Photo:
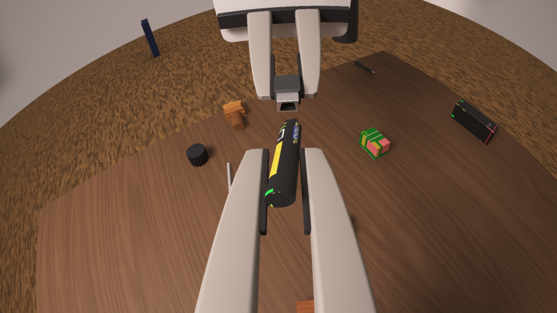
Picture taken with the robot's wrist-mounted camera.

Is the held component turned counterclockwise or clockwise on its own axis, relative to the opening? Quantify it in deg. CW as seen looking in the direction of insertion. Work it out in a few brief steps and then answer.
Across its tip, its midline runs from (284, 124) to (299, 121)
Matched to the opening, that would run from (283, 122) to (299, 123)
So it's rolled about 16° counterclockwise
So: counterclockwise, 16°

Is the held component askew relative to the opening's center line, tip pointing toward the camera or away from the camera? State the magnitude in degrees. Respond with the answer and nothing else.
away, 16°

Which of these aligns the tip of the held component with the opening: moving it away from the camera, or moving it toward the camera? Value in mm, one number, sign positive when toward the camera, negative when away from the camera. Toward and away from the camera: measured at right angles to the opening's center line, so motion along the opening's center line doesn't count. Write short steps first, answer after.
Tip at (291, 123), opening at (288, 106)
Gap along the axis ≈ 7.7 mm
Pushed straight in, it lands at (291, 113)
Its miss has a component of 6.7 px away from the camera
Scale that way ≈ 1.41 px/mm
Offset = 6.7 / 1.41 = 4.8 mm
So: +4.8

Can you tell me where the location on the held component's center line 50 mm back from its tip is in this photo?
(281, 187)

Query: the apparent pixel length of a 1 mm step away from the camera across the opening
1.4

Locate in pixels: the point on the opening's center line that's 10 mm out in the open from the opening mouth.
(288, 119)

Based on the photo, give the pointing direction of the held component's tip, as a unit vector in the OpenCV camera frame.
[0.12, -0.57, 0.81]

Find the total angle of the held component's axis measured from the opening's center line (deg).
17°
